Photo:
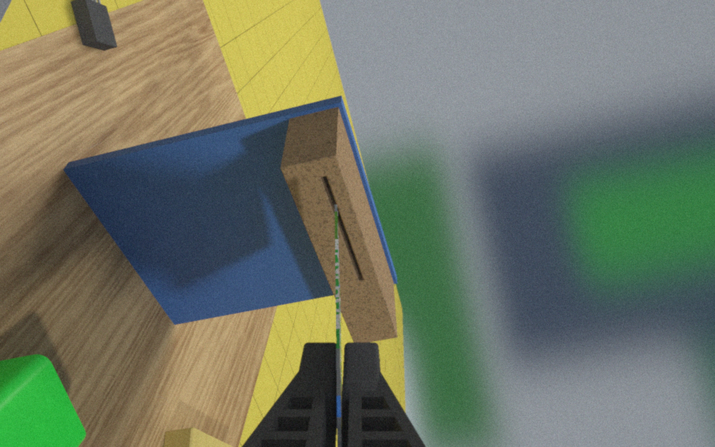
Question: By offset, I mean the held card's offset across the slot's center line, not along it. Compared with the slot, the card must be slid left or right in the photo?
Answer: Right
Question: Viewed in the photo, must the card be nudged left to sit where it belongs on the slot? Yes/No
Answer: No
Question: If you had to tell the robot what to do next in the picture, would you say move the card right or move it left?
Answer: I'd say move it right.
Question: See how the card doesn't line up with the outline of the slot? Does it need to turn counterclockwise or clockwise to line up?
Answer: counterclockwise
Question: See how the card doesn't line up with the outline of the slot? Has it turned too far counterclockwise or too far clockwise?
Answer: clockwise
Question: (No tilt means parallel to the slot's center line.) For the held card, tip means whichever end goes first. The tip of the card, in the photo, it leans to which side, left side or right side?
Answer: left
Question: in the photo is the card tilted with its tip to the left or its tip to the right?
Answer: left
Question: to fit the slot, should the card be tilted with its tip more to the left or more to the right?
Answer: right
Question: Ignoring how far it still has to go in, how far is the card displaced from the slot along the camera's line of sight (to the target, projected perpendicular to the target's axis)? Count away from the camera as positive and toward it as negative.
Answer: -6.7 mm
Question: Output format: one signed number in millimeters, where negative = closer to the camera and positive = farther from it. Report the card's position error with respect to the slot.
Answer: -6.7
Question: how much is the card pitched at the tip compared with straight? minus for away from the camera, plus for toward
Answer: +3°
